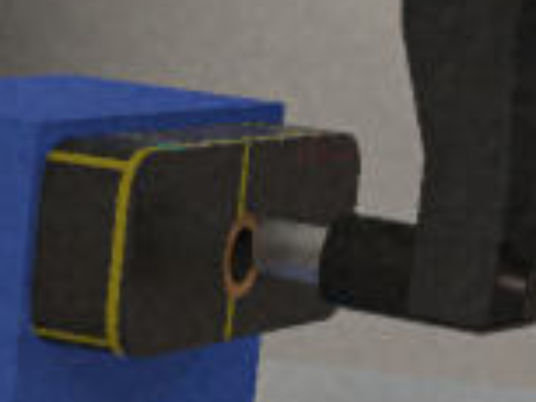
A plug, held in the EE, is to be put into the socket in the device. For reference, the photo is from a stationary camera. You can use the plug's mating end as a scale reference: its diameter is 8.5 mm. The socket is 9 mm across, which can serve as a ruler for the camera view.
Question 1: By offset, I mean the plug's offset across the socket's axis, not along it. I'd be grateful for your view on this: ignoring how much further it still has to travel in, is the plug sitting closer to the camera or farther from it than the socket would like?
farther
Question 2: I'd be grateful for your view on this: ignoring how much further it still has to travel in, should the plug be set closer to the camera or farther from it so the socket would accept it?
closer
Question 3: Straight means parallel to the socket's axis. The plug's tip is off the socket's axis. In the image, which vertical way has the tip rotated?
Up
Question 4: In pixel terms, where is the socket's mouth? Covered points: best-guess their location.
x=242, y=255
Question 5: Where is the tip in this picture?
x=256, y=243
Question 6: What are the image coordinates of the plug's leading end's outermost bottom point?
x=253, y=263
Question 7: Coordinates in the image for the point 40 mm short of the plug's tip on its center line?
x=497, y=288
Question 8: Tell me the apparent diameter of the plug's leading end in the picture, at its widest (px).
39 px
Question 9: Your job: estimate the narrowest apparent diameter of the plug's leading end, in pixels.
17 px
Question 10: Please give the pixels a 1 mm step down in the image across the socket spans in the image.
6.6
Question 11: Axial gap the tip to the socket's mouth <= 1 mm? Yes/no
yes
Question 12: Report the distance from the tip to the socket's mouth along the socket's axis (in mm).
0.8 mm
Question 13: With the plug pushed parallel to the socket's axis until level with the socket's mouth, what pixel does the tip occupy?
x=252, y=243
